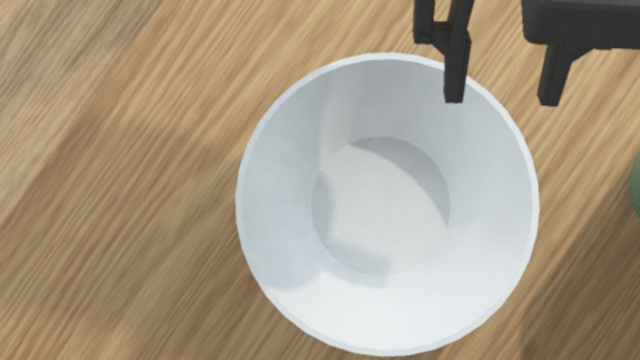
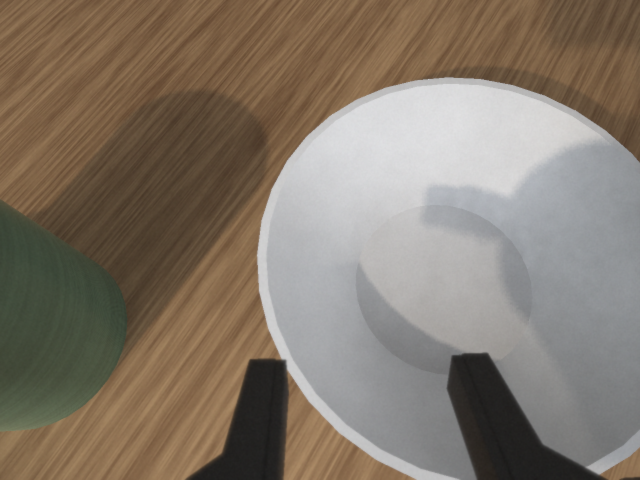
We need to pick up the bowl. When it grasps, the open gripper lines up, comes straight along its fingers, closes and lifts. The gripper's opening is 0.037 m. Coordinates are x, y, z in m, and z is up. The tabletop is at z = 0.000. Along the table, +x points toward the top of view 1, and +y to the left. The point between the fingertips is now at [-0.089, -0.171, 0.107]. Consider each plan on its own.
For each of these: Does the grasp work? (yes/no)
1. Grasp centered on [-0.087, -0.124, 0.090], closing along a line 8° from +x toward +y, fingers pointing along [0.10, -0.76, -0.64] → no
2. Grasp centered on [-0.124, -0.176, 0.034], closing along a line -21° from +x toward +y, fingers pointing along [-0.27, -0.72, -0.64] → no
